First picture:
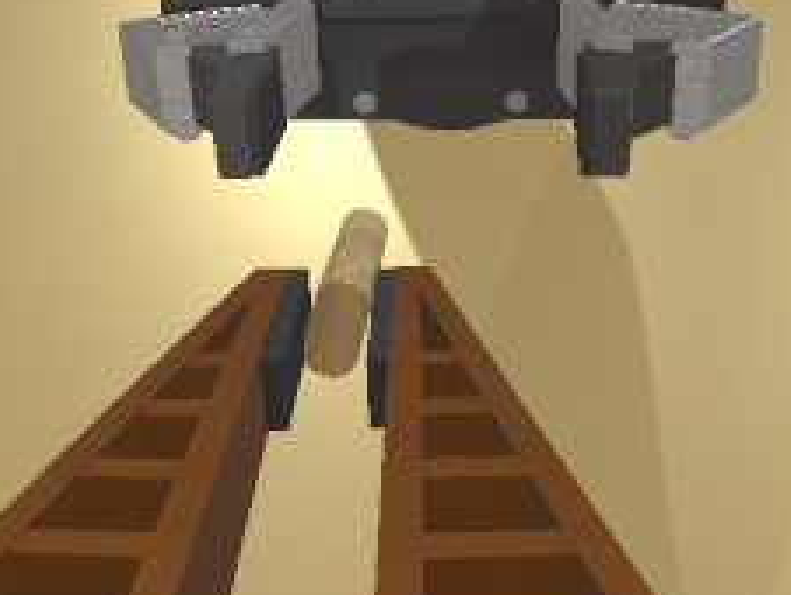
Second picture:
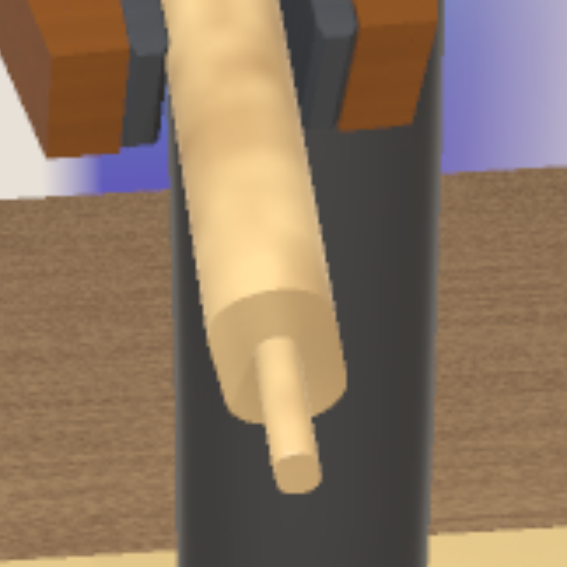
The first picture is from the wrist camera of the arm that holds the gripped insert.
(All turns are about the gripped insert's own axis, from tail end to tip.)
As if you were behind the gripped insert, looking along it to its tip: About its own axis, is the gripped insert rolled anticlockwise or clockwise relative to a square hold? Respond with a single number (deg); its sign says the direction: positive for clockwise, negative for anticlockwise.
15

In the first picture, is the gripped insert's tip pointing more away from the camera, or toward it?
Away

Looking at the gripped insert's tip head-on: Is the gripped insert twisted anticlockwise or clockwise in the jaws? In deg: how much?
Anticlockwise, 15°

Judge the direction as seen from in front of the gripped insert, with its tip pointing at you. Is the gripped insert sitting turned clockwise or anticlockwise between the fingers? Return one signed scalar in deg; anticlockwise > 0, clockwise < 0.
15

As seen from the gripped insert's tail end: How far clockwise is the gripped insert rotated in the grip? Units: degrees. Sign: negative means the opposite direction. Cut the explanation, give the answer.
15
